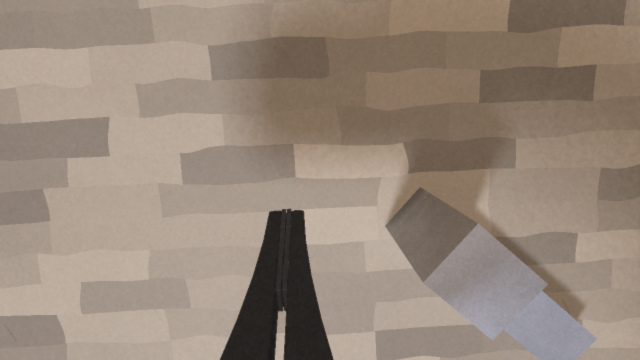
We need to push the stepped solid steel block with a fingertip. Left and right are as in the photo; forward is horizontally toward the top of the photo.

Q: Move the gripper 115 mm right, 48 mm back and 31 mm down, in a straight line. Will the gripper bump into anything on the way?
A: Yes.

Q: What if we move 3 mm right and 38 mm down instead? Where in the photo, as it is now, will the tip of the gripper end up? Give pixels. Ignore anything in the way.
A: (300, 197)

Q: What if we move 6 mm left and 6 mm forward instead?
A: (269, 202)

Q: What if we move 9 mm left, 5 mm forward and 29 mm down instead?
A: (271, 190)
